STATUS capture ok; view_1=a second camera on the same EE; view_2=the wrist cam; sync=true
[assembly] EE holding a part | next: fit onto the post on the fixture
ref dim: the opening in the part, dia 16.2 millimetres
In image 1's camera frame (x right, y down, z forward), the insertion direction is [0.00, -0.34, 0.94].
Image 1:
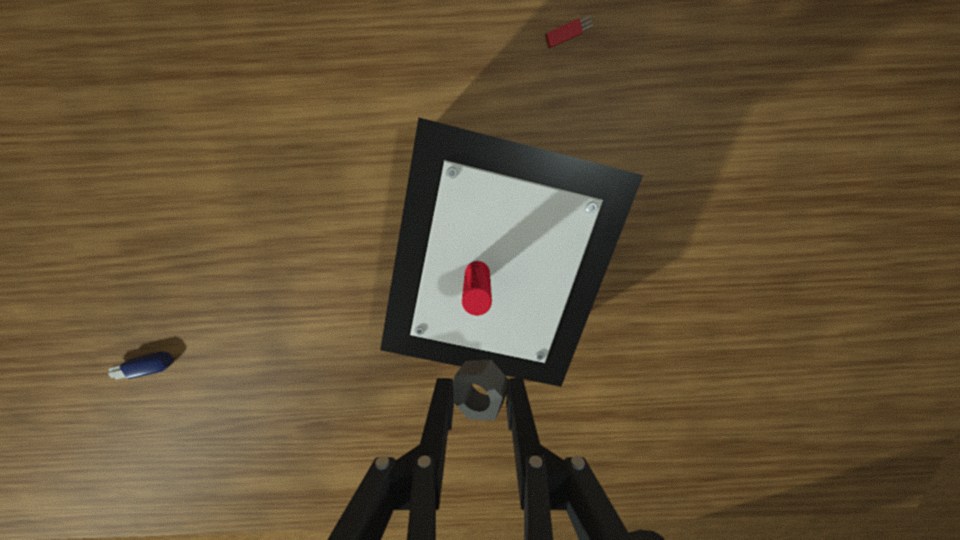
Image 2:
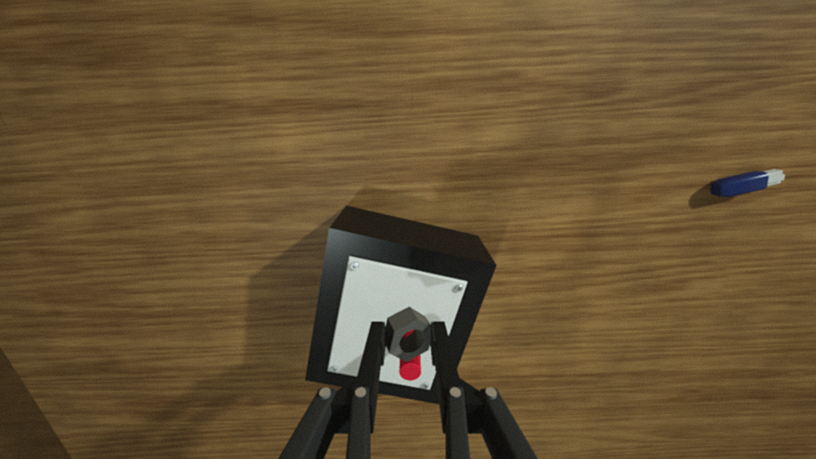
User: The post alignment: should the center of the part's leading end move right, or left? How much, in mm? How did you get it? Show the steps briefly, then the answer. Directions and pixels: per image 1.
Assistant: Leading end at (484, 381), post at (476, 302)
Gap along the axis ≈ 6.0 mm
Pushed straight on, it lands at (484, 374)
Its miss has a component of 7.3 px right
Scale that way ≈ 1.91 px/mm
Offset = 7.3 / 1.91 = 3.8 mm
Answer: Left, 3.8 mm
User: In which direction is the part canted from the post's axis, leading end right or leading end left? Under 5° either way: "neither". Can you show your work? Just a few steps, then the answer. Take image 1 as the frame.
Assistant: Leading end at (484, 381)
10 mm back along its center line: (477, 393)
If it were straight, that would be at (484, 394)
The difference has a component of 7.3 px left
At about 2.0 px/mm, that's 7.3 / 2.0 = 3.6 mm
Its rear end leans asin(3.6 / 10) = 21° that way, so its leading end points right
Answer: Right
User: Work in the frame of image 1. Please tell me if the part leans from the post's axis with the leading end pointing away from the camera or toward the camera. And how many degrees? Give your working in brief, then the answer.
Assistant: Leading end at (484, 381)
10 mm back along its center line: (477, 393)
If it were straight, that would be at (484, 394)
The difference has a component of 0.2 px toward the camera
At about 1.64 px/mm, that's 0.2 / 1.64 = 0.1 mm
Its rear end leans asin(0.1 / 10) = 1° that way, so its leading end points away from the camera
Answer: Away, 1°
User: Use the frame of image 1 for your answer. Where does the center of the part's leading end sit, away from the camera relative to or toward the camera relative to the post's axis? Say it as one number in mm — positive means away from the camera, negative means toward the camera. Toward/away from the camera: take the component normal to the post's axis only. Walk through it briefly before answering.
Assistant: Image 1: leading end at (484, 381), post at (476, 302)
Image 2: leading end at (404, 326), post at (410, 372)
Let g be the gap along the axis, d the offset away from image 1's camera, and s the offset to the right in image 1
s ≈ 3.8 mm
In image 1 it looks 41.4 mm out along the axis: 0.43 g + 0.9 d - 0.02 s = 41.4
In image 2 it looks -25.7 mm out along the axis: 0.72 g - 0.7 d = -25.7
Solving: g = 6.2 mm, d = 43.1 mm
Answer: 43.1
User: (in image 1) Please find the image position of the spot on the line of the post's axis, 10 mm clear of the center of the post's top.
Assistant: (476, 311)
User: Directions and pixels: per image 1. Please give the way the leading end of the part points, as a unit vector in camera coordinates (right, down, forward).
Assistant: [0.37, -0.30, 0.88]
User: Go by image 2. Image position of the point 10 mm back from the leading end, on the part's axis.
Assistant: (410, 337)
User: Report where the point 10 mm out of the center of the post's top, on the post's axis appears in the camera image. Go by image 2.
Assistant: (410, 384)
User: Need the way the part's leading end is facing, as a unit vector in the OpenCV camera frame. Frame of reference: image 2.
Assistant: [-0.37, -0.33, 0.87]
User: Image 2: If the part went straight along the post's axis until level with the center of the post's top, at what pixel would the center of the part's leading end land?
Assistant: (404, 320)
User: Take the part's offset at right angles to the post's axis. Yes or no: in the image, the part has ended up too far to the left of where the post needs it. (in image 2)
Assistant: Yes
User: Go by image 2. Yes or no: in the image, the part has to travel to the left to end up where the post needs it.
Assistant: No
